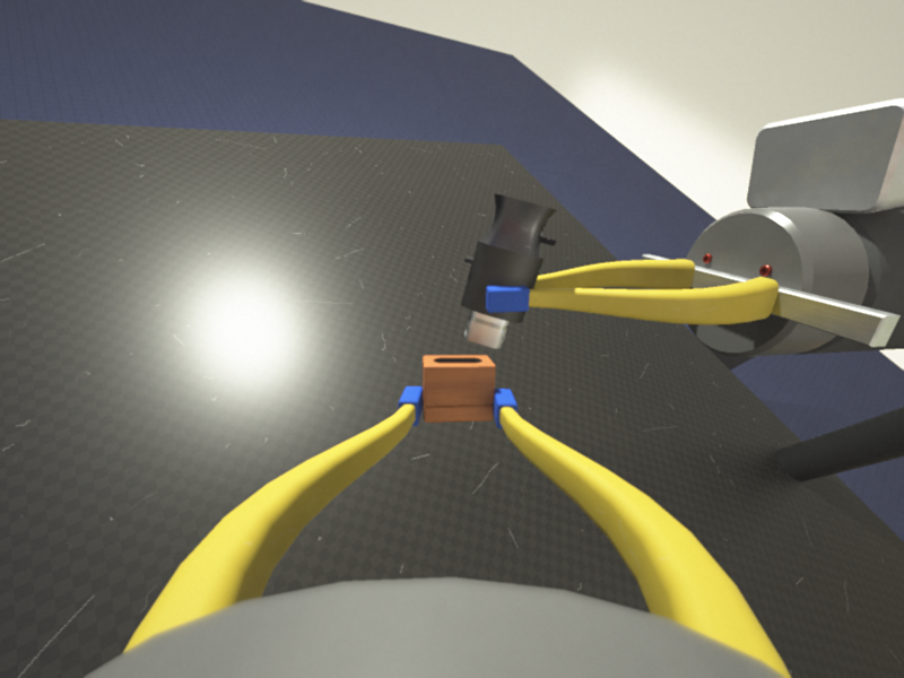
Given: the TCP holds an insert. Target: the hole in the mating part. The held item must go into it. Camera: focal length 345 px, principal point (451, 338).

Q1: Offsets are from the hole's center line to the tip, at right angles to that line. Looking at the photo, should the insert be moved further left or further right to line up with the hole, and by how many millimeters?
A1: Further left, 11.0 mm
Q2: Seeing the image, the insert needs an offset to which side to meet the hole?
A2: The left
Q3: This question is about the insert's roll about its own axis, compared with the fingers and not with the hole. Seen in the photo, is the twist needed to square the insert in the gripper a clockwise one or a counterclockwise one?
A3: It's a counterclockwise twist.
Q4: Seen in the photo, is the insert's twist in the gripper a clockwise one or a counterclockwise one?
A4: It's a clockwise twist.
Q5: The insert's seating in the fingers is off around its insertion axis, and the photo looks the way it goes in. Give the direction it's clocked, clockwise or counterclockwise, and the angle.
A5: clockwise, 15°
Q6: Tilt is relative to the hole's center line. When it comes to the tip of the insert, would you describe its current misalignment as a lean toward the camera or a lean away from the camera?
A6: Away
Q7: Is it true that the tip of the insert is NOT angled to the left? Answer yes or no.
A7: no
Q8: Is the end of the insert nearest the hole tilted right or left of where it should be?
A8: left
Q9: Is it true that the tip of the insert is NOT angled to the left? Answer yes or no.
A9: no
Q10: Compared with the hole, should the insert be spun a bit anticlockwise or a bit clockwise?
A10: anticlockwise
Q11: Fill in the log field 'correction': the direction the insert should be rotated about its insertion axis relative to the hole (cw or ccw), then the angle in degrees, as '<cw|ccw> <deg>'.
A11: ccw 15
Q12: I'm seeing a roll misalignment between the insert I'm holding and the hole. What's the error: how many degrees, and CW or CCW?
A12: 15° CW
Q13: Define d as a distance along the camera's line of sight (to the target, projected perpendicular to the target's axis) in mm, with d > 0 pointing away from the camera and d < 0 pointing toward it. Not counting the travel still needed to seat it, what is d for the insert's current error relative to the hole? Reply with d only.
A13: 26.7
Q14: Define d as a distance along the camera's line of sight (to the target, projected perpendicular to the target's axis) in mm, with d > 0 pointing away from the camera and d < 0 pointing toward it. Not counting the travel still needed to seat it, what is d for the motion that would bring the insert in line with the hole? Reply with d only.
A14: -26.7
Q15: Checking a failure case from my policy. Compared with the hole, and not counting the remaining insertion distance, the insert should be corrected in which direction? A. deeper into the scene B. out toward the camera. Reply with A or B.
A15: B
